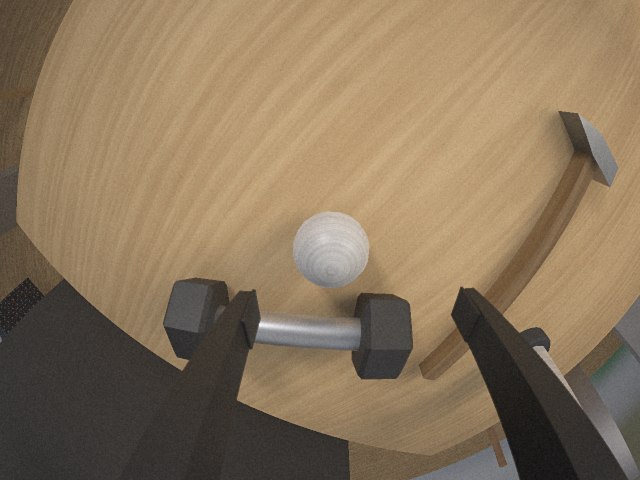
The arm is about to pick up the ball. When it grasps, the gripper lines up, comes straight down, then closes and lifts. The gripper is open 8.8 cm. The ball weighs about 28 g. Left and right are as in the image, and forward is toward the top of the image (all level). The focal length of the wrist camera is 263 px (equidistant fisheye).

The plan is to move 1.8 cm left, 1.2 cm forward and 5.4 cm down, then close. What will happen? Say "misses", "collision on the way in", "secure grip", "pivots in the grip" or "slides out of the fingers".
secure grip

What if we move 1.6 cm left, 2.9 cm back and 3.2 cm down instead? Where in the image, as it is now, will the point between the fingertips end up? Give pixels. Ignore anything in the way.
(324, 307)

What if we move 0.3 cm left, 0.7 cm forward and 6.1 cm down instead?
(345, 231)

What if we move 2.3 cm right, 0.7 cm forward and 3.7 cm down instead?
(395, 250)

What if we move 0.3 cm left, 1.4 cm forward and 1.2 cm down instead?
(354, 262)
